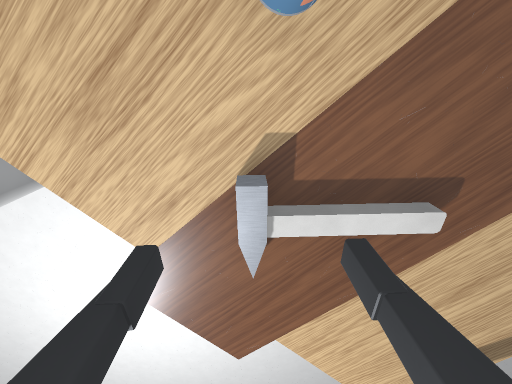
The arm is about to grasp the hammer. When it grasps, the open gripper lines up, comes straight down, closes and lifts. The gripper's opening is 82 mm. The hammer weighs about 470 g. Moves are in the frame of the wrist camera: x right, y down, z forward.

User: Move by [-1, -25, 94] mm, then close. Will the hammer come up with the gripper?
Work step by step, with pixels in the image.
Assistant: Open fingertips: [207, 196] and [298, 193]
Their height above the table: 13 mm
Way in: clear.
The fingers overlap it by 13 mm from their tips.
Width at the pads: 26 mm
Once gripped, the pads press on it head-on.
Weight: about 470 g
Center of mass: [262, 220], 29 mm horizontally from the middle of where it's gripped
The pads can hold that.
Answer: Yes
